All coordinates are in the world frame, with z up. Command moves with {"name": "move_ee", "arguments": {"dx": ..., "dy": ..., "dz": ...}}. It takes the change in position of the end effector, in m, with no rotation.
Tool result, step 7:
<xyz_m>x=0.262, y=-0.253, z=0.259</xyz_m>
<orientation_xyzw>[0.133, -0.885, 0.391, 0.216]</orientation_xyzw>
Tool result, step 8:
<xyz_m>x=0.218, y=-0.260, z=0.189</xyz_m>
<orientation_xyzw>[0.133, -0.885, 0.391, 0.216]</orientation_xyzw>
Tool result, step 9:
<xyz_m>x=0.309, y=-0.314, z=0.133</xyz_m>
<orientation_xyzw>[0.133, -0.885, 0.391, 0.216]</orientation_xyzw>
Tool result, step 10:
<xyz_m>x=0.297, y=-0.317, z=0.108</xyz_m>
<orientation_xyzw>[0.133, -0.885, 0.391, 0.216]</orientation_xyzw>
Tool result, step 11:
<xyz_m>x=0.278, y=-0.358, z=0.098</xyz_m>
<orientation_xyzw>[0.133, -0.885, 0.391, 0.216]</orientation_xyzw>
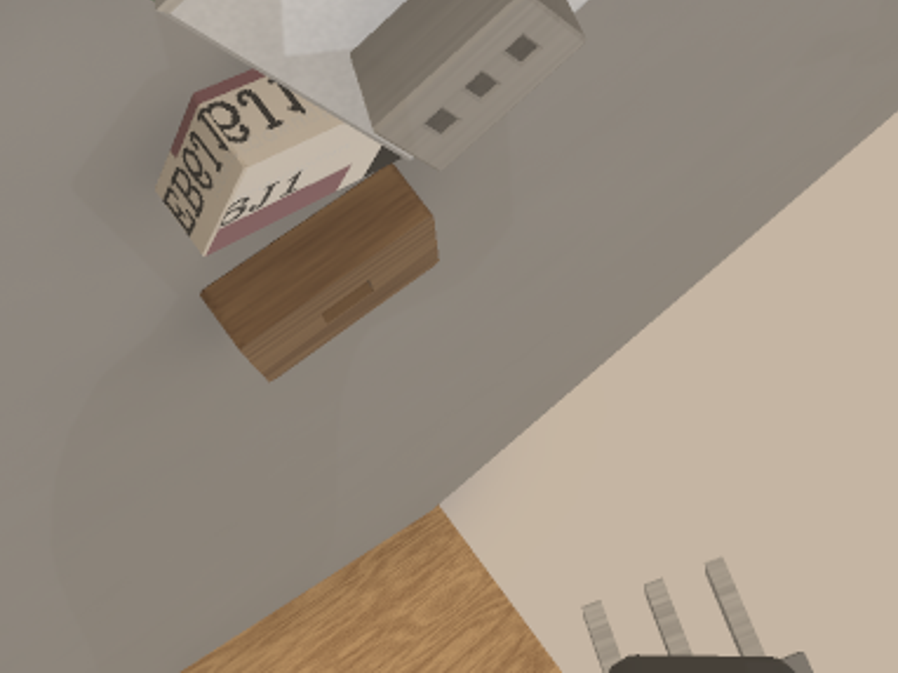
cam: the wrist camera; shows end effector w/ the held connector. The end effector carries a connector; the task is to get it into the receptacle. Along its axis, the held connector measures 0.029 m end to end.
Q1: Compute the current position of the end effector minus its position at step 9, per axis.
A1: x=-0.031, y=-0.044, z=-0.035
